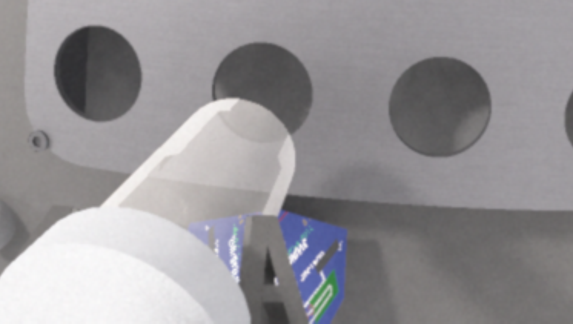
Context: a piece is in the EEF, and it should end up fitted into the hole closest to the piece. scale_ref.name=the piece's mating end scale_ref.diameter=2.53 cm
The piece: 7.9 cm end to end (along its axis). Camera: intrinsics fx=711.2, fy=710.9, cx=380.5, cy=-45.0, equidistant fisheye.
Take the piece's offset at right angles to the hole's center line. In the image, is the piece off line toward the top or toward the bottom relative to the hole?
Toward the bottom
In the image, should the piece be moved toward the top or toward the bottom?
Top
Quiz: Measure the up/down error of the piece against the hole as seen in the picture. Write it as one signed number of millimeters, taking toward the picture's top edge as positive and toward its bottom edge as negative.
-7.1 mm
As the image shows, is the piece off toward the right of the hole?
Yes
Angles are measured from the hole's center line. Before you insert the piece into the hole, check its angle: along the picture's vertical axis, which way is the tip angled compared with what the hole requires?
Up
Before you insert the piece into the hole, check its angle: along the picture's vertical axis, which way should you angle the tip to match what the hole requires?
Down
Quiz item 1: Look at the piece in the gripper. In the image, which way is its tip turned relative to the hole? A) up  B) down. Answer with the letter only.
A
